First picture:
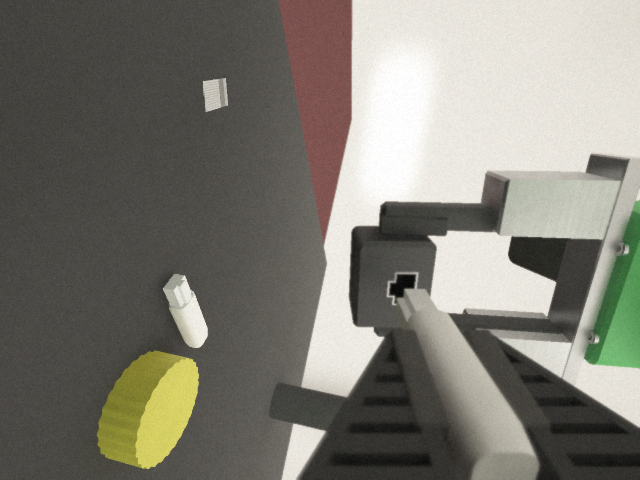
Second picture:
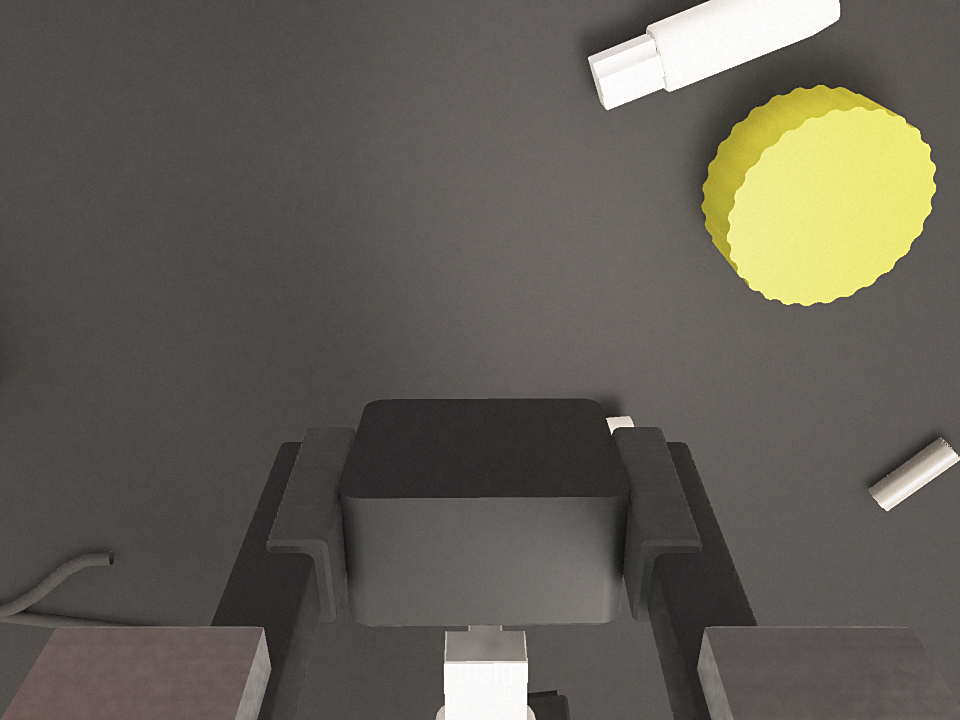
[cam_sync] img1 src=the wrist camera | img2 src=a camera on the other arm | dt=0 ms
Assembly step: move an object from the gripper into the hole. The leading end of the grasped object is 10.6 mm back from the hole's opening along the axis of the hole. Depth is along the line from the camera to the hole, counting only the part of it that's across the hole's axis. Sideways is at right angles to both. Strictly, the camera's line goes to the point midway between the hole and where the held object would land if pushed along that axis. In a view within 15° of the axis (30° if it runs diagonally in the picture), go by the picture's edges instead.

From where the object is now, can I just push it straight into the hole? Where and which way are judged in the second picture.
Yes. It's lined up and straight, so slide it straight in.

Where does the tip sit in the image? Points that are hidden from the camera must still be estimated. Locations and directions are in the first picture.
(412, 304)

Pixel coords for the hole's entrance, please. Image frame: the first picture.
(405, 289)

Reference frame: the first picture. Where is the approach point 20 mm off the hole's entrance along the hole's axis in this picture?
(421, 320)

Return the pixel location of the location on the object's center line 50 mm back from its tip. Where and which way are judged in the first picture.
(484, 445)

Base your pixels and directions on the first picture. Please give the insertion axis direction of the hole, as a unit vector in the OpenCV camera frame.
[0.00, -0.34, 0.94]

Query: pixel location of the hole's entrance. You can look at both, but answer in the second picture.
(485, 583)

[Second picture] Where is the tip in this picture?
(485, 645)

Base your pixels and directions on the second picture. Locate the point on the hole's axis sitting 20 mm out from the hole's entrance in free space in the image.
(485, 697)

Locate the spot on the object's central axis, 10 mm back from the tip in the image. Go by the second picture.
(485, 700)

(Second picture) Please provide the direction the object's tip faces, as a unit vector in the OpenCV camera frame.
[0.00, -0.93, -0.36]

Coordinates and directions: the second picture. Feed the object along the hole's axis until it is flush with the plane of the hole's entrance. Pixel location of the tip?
(485, 583)

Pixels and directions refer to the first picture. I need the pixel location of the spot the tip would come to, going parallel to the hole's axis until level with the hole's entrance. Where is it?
(405, 289)
